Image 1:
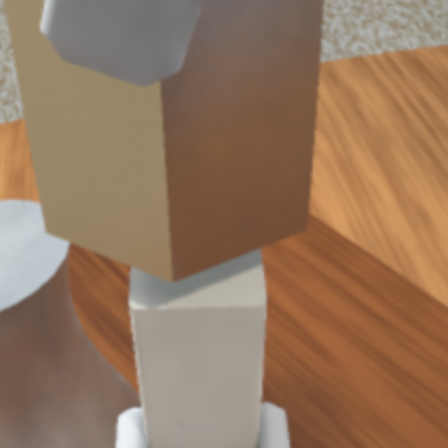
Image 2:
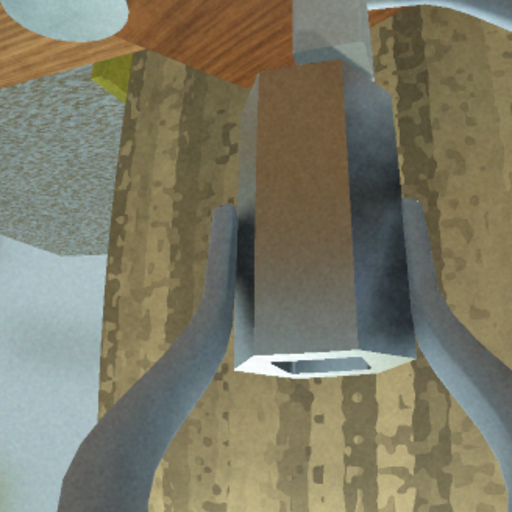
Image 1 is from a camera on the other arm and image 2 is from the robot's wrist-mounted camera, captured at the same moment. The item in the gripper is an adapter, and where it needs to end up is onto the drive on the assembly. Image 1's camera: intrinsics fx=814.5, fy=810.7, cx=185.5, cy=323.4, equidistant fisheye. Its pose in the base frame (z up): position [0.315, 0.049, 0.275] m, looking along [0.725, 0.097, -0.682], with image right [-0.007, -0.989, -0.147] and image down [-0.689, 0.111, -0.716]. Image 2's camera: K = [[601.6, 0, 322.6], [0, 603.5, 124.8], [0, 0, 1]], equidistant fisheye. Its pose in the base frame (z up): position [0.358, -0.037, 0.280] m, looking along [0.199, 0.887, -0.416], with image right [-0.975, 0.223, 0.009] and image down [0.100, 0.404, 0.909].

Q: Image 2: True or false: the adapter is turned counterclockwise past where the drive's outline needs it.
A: False

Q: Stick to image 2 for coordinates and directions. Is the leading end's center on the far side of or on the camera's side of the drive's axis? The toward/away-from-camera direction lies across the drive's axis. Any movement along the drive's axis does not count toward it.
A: Far side

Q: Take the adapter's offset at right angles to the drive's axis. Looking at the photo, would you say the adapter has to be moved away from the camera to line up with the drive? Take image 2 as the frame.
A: No

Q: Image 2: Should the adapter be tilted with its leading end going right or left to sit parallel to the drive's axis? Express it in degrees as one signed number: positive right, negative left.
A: 0

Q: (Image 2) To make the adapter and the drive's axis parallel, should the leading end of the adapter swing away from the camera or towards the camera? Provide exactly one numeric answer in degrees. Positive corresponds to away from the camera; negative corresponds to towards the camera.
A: 0

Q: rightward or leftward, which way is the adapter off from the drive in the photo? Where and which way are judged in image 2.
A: leftward
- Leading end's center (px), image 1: (178, 187)
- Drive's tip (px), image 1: (196, 261)
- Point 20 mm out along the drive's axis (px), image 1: (189, 80)
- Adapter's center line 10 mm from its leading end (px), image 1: (173, 98)
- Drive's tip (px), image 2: (335, 68)
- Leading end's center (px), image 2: (314, 103)
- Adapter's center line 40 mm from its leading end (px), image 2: (321, 329)
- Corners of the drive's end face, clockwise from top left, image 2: (291, 53), (363, 40), (375, 82), (309, 93)
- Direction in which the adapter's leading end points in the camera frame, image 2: [-0.03, -0.85, 0.52]
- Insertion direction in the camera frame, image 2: [-0.03, -0.85, 0.52]
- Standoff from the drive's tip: 6 mm
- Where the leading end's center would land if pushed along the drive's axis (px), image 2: (313, 77)
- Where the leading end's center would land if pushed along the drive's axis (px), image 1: (180, 232)
